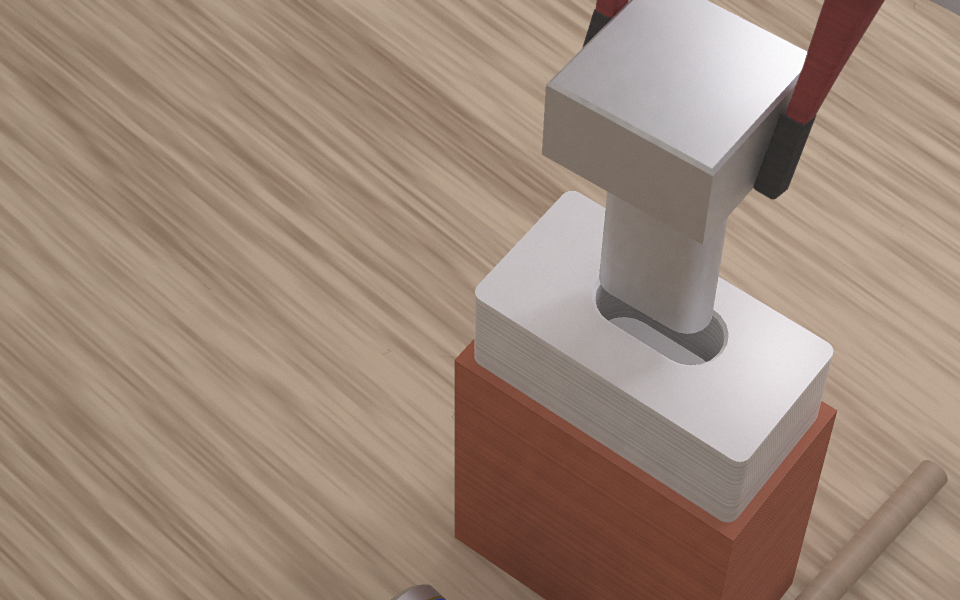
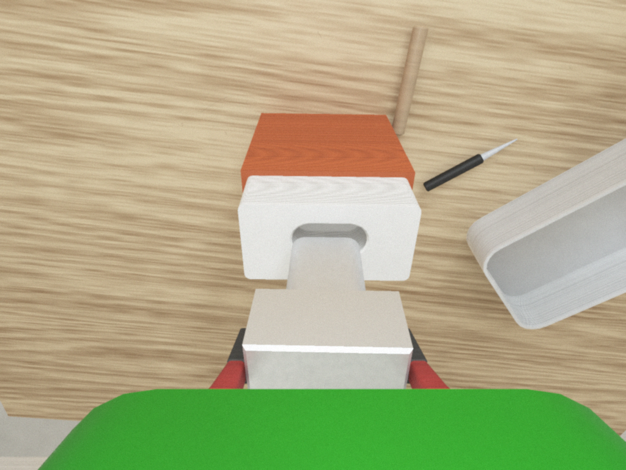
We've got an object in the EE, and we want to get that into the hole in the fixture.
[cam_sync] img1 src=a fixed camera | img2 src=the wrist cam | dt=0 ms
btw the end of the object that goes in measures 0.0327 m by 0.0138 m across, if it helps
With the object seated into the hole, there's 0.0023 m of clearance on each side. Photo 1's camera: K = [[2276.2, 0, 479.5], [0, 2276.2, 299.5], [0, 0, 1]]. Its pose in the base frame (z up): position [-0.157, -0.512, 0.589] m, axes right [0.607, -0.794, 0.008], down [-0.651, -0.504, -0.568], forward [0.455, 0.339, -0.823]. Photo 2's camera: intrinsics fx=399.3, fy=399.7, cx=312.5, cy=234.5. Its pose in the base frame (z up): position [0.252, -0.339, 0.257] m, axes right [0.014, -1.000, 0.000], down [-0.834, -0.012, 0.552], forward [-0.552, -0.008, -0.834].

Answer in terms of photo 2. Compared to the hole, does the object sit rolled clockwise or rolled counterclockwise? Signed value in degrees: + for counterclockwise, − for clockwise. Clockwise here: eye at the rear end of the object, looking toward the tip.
+1

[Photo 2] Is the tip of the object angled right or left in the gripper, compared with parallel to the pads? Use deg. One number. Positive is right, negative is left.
+2

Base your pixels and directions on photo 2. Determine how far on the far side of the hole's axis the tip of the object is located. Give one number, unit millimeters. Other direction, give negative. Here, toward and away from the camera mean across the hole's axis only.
-0.1

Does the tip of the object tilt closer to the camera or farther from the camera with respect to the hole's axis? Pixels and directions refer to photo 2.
farther

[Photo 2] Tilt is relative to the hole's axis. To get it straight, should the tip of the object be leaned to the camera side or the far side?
Lean it 3° to the camera side.

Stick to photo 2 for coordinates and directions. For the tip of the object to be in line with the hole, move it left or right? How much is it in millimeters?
right, 2.0 mm

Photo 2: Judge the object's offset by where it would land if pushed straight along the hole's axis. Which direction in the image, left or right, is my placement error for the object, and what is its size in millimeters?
Left, 2.0 mm

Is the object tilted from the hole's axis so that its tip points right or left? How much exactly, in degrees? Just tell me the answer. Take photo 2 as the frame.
right, 1 deg
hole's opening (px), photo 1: (659, 315)
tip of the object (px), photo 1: (655, 294)
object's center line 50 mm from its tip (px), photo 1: (671, 168)
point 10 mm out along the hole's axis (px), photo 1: (662, 293)
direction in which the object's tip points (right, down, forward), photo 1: [-0.02, 0.61, 0.79]
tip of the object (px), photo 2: (325, 249)
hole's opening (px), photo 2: (329, 240)
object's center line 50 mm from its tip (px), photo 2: (325, 322)
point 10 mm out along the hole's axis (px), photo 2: (330, 252)
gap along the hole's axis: 7.6 mm
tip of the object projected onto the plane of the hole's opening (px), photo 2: (325, 240)
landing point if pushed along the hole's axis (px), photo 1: (653, 311)
